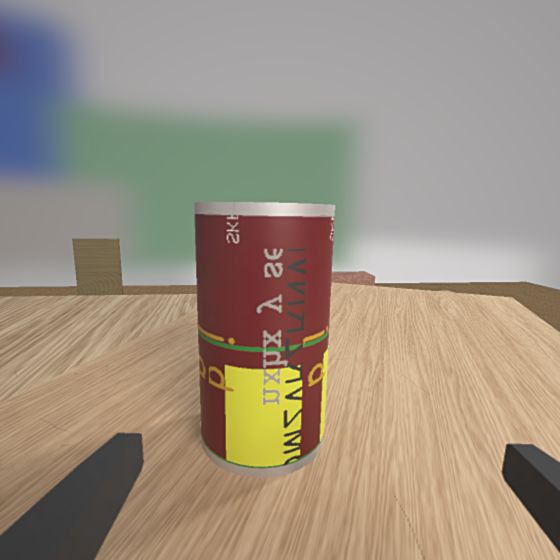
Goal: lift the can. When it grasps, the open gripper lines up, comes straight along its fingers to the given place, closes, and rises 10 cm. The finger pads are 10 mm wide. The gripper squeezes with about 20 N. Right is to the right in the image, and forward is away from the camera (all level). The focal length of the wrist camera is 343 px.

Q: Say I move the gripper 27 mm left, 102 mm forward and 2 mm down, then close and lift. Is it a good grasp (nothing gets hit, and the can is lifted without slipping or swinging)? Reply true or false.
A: true

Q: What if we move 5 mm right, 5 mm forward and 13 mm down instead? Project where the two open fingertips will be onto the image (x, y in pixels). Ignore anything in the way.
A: (172, 478) and (501, 488)

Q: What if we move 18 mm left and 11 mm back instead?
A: (39, 481) and (452, 493)
